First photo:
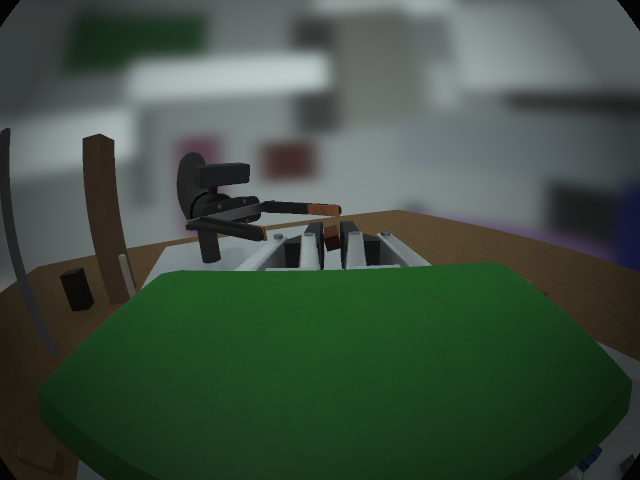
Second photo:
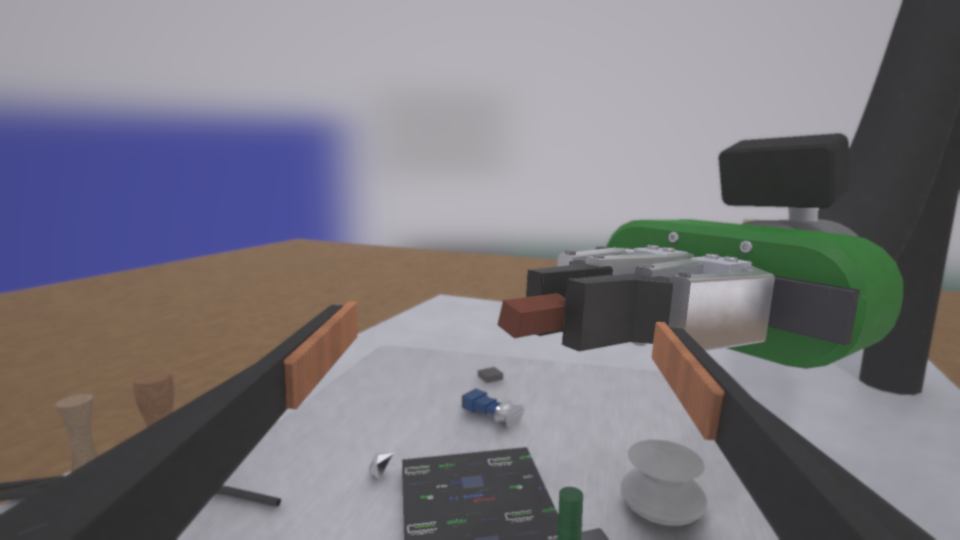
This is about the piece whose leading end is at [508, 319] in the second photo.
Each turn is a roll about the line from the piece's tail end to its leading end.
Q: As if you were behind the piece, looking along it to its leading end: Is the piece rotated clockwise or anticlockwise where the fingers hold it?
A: anticlockwise

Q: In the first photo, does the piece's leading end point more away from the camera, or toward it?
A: away
